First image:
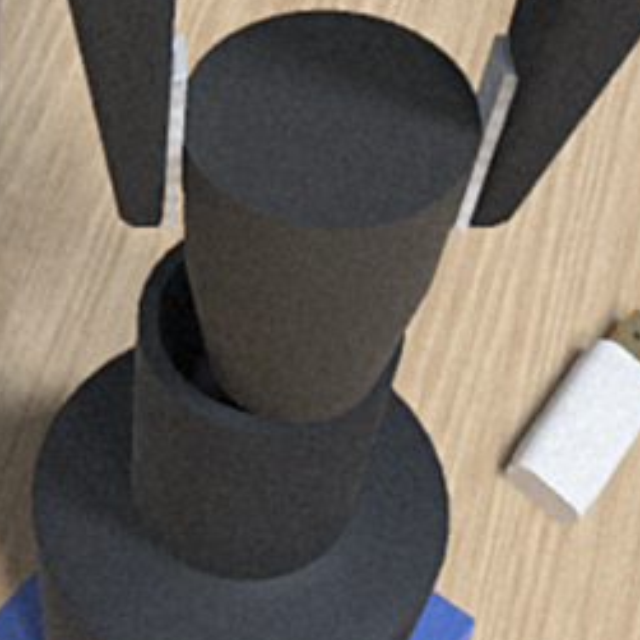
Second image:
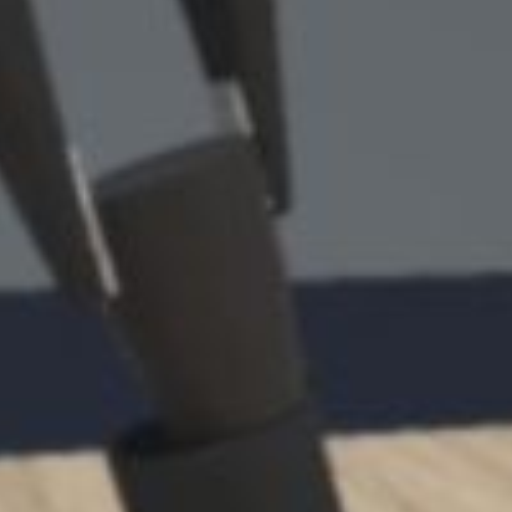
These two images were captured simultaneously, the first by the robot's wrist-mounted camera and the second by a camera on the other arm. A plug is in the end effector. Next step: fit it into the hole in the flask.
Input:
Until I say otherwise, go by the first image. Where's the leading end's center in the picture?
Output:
(294, 351)
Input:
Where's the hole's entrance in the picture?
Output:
(270, 319)
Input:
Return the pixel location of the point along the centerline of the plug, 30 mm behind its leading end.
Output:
(322, 161)
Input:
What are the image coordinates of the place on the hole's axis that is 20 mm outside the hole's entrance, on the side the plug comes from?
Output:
(291, 202)
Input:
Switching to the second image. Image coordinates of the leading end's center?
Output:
(238, 413)
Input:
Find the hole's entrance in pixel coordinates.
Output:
(206, 422)
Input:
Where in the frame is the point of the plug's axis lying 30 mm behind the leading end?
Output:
(169, 210)
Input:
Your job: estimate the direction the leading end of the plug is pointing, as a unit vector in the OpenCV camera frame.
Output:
[0.33, 0.89, 0.32]
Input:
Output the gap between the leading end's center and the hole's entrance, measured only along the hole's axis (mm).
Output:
0.5 mm
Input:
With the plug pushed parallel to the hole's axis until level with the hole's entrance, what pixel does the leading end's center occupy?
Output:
(239, 417)
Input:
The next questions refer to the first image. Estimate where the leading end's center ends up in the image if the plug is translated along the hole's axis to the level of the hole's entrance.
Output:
(294, 353)
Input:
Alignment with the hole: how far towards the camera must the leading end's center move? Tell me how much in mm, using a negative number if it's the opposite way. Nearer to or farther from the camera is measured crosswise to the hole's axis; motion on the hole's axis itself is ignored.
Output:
-4.1
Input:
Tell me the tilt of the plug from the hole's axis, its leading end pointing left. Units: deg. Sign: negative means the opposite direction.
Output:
-2
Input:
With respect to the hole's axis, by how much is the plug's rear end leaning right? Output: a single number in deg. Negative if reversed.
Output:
-2
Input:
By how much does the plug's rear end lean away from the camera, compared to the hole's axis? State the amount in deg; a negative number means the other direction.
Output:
1
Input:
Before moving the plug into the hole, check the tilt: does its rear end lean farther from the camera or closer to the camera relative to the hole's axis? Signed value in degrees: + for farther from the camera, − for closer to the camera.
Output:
1
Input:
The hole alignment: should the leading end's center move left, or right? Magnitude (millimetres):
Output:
Left, 3.3 mm
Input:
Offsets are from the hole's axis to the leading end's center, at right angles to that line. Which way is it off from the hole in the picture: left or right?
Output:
Right
